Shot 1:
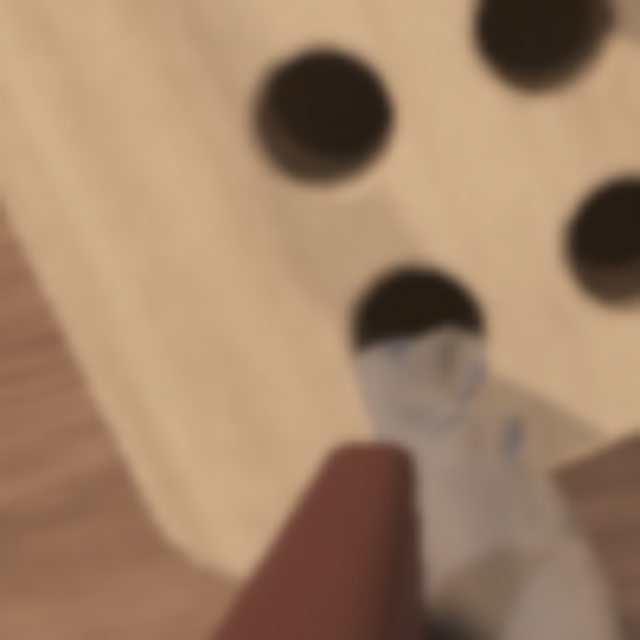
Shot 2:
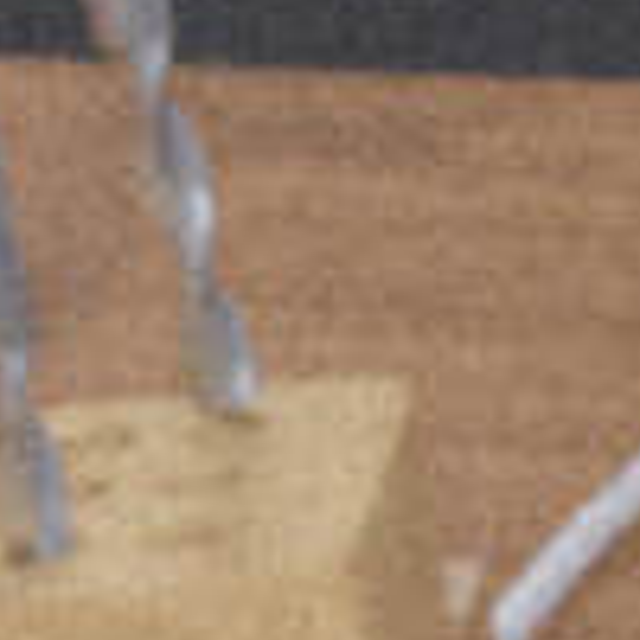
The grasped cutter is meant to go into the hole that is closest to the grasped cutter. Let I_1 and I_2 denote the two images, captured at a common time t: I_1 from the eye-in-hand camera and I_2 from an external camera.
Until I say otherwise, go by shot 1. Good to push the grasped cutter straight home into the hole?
No. Tilt the grasped cutter's rear end 4 degrees left, pivoting on its leading end. Shift the grasped cutter 1.4 mm up in the image. Then push it straight in.
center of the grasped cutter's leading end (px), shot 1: (421, 369)
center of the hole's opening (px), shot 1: (420, 337)
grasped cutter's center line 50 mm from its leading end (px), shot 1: (516, 621)
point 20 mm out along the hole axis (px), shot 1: (423, 410)
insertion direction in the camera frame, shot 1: [-0.04, -0.30, 0.95]
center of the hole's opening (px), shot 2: (224, 425)
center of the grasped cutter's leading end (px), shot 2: (227, 399)
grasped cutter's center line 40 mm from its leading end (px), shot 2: (131, 21)
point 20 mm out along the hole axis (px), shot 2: (188, 238)
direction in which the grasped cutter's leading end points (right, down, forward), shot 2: [0.22, 0.92, 0.31]
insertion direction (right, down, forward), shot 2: [0.17, 0.92, 0.34]
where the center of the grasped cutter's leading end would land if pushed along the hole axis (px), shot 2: (231, 420)
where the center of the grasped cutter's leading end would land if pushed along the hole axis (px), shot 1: (421, 361)
